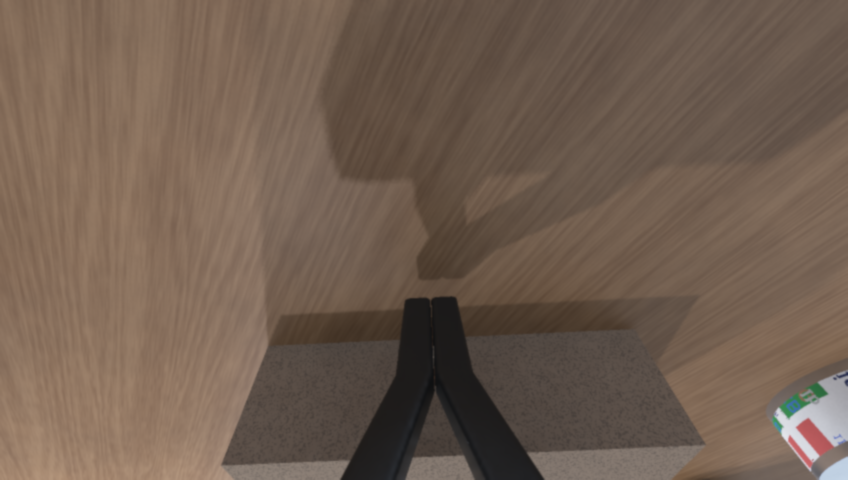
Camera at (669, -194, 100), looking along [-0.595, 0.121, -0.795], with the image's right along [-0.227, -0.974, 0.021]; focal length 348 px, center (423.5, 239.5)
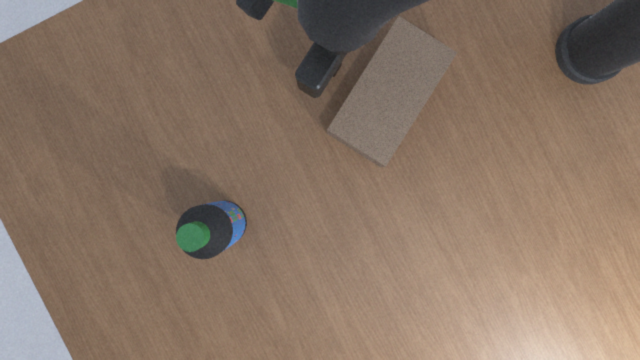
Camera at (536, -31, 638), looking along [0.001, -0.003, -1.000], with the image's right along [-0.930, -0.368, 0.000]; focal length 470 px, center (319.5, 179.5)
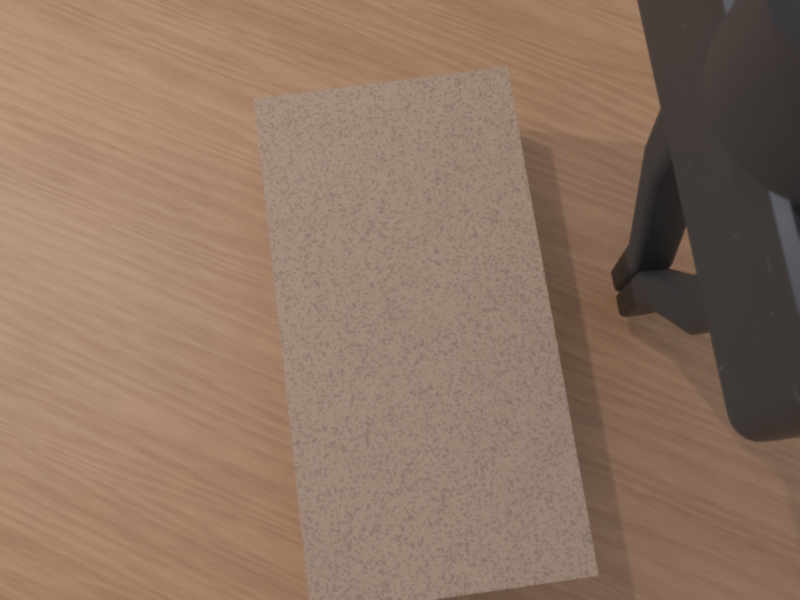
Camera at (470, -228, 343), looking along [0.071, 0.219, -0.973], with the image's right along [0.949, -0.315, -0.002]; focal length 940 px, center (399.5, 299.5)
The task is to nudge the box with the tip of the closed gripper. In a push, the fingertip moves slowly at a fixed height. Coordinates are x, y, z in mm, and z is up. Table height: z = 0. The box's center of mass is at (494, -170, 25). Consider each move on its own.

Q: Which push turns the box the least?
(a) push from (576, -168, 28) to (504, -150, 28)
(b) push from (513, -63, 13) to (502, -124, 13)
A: (b)

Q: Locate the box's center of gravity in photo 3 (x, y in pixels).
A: (414, 337)

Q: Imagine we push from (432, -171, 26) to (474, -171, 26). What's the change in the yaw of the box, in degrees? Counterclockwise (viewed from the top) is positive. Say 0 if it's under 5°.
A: 0

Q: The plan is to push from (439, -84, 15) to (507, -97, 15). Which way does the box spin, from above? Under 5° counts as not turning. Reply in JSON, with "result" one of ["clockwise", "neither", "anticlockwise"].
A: {"result": "clockwise"}

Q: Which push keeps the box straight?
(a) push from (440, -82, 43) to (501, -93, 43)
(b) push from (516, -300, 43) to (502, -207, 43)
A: (b)

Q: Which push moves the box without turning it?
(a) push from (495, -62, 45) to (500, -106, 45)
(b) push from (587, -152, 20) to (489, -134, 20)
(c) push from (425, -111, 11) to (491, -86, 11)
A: (a)

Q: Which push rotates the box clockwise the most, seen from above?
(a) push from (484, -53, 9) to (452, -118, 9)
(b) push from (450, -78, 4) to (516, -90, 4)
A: (b)
